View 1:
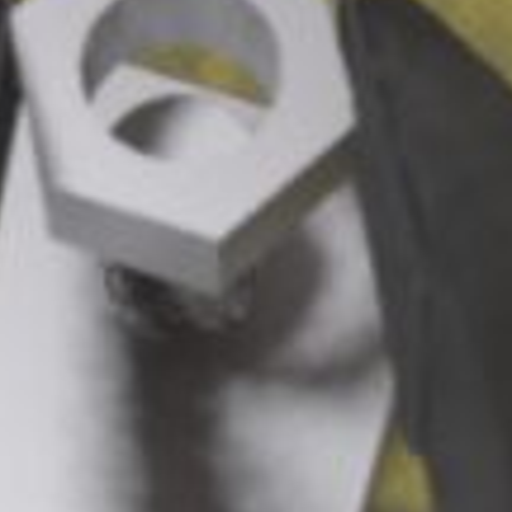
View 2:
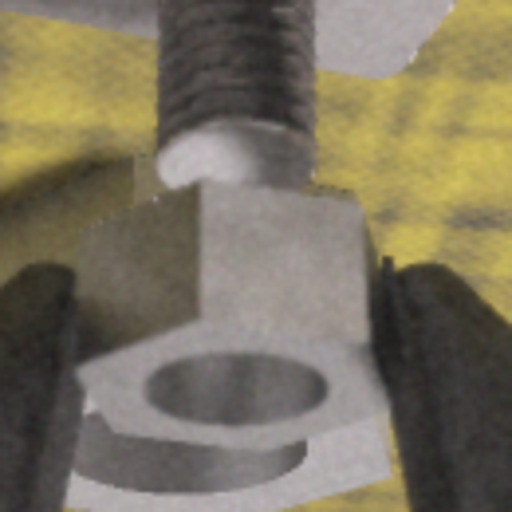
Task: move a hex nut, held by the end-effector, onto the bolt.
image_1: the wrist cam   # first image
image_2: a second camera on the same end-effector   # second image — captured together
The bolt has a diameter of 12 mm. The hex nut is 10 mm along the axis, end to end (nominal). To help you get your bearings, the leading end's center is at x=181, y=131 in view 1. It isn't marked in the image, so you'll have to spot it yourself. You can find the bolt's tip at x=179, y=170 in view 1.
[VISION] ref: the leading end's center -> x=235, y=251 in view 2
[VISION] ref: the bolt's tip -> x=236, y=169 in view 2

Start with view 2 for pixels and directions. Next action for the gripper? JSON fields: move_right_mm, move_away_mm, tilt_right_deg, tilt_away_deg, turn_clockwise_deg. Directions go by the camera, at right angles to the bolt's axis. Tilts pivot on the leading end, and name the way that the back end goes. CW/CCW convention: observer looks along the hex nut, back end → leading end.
{"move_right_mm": 0.1, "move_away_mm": -0.1, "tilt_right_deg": 0, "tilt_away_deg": 0, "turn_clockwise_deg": 0}
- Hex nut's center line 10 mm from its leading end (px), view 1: x=181, y=67
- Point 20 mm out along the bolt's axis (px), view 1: x=179, y=44
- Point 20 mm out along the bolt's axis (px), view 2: x=237, y=439
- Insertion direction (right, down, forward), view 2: [0.00, -0.82, 0.57]
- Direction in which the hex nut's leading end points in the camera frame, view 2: [0.00, -0.82, 0.57]
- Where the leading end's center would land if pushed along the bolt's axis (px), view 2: x=234, y=171
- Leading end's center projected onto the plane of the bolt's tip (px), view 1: x=181, y=168
